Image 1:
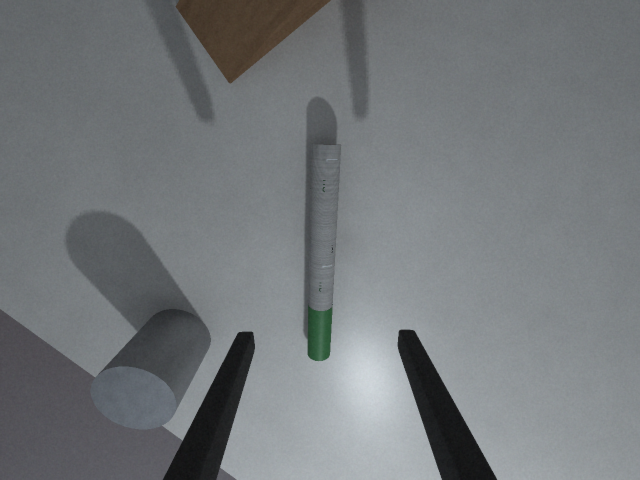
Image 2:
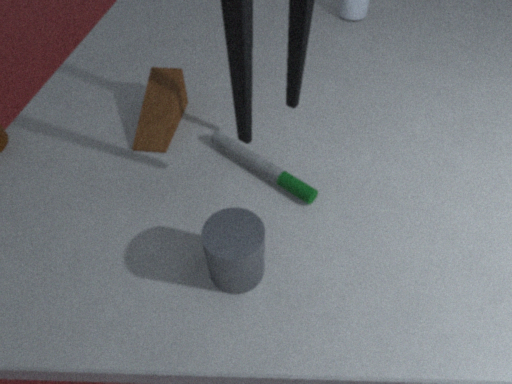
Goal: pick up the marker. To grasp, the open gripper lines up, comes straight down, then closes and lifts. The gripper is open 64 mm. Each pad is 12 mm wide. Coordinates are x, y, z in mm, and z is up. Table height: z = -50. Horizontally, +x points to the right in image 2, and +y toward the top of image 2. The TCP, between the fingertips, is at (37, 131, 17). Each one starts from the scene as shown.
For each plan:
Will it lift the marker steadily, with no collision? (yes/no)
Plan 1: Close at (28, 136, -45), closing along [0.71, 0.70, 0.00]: yes
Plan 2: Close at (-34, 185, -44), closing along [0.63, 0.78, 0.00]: no
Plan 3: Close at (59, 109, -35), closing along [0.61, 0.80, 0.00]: no
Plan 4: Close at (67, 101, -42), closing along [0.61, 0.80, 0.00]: yes
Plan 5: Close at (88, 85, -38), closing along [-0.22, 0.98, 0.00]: no
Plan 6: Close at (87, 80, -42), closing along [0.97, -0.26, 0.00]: no
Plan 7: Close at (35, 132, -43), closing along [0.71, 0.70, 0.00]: yes
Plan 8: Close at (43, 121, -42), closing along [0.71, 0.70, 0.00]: yes
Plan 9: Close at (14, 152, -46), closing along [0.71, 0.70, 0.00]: yes
